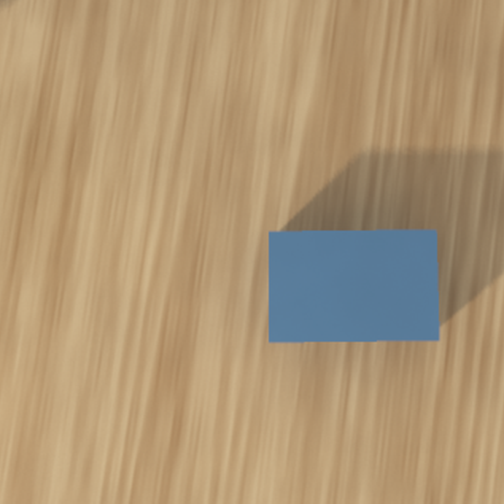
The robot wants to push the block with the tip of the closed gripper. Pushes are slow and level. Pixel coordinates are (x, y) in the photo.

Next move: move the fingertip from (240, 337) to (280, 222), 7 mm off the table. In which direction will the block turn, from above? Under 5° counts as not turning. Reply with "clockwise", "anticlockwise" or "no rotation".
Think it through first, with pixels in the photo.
In the photo, it goes mostly up.
The center of mass is at (351, 286).
The push's line passes left of the center of mass.
Pushing up, left of the center of mass, turns it clockwise.
Answer: clockwise
